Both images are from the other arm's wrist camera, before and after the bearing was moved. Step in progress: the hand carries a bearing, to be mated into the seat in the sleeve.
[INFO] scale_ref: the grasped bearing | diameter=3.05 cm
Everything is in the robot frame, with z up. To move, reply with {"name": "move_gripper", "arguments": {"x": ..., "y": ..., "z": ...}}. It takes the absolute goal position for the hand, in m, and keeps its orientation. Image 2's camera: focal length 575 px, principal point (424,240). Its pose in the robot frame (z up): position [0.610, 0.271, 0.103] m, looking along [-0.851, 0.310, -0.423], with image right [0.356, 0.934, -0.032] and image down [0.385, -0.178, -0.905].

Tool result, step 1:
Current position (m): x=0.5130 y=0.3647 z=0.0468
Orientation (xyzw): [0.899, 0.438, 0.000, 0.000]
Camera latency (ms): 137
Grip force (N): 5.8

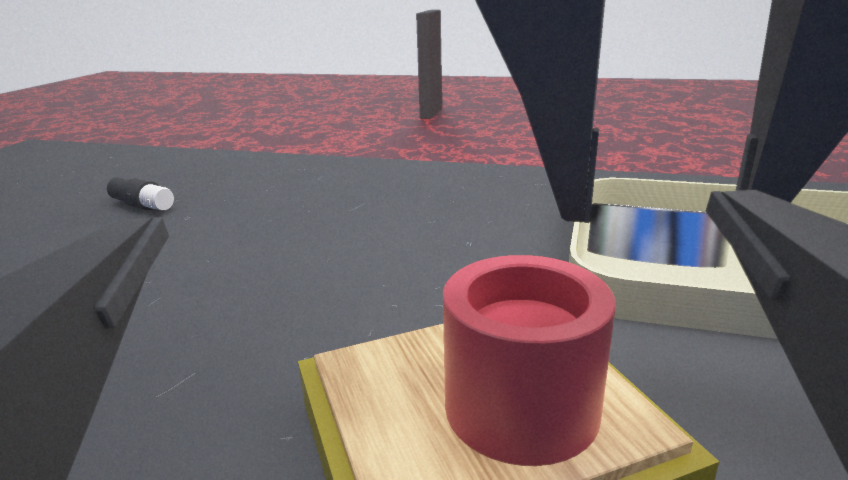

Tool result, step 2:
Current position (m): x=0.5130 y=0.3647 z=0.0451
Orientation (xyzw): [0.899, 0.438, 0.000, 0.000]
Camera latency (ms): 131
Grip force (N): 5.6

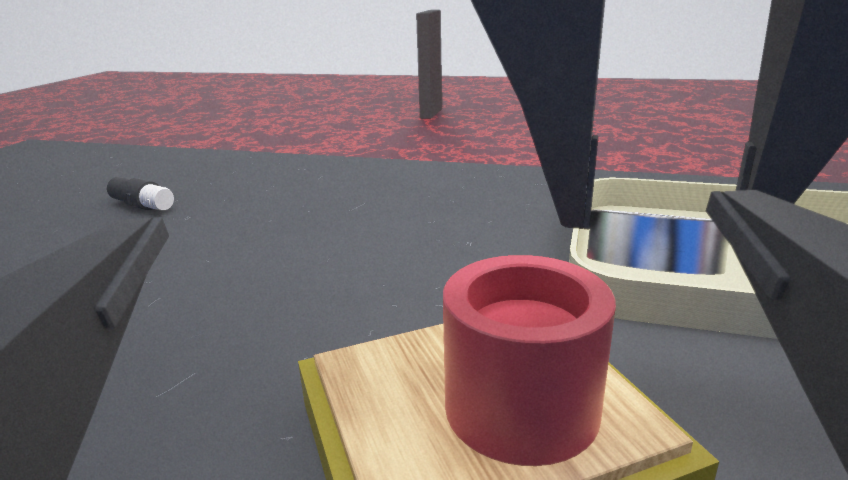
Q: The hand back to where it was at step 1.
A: {"name": "move_gripper", "arguments": {"x": 0.5130, "y": 0.3647, "z": 0.0468}}
